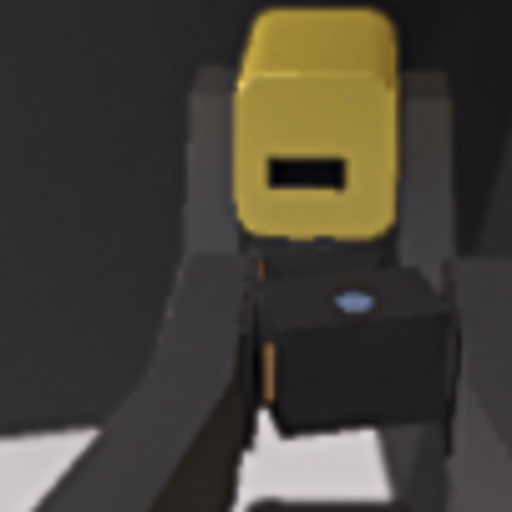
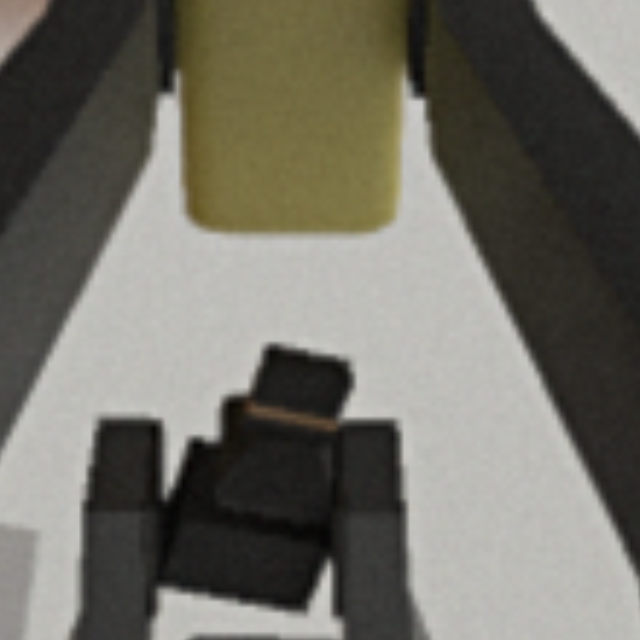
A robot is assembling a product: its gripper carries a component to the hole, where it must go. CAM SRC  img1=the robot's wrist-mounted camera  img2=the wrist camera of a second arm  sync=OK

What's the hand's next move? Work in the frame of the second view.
Tilt the component's back end 15.4 deg right, pivoting on its tip. Shift the component 1.1 mm left and 1.5 mm away from the camera. Then guide it straight in.
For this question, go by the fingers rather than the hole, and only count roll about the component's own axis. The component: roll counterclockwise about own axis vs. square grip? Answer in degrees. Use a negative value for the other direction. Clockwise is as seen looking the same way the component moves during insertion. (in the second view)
0.0
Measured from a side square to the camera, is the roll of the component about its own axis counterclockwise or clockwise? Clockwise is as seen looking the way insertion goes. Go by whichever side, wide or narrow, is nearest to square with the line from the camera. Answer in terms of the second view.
clockwise
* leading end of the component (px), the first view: [292, 252]
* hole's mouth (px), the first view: [307, 173]
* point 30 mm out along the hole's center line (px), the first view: [299, 250]
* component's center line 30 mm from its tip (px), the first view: [349, 349]
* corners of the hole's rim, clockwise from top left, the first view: [267, 157], [346, 159], [346, 189], [268, 187]
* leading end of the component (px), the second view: [310, 362]
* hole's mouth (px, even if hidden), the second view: [303, 178]
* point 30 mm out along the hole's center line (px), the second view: [301, 369]
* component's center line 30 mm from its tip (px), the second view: [247, 523]
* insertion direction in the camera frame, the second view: [0.00, -0.87, -0.50]
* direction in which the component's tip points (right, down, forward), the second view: [0.27, -0.83, -0.49]
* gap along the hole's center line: 27.4 mm
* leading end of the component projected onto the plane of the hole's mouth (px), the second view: [313, 186]
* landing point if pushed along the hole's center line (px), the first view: [299, 182]
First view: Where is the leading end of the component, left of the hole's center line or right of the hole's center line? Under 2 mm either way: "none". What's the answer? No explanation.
none
